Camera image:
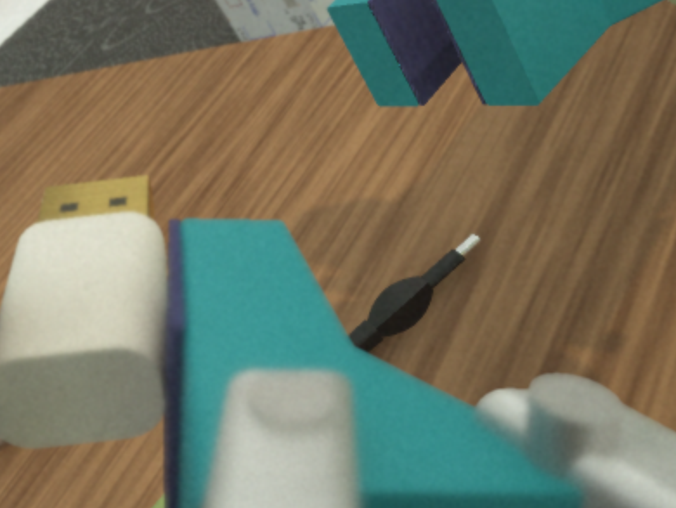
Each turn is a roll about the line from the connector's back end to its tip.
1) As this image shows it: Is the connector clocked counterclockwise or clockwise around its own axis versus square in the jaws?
counterclockwise

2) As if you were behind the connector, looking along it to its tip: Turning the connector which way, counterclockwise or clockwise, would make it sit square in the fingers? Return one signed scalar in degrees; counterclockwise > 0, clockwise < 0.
-9

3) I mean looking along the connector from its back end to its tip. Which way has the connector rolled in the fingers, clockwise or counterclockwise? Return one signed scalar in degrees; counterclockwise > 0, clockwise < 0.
9

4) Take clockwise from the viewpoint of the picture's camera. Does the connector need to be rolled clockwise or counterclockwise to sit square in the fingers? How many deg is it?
clockwise, 9°
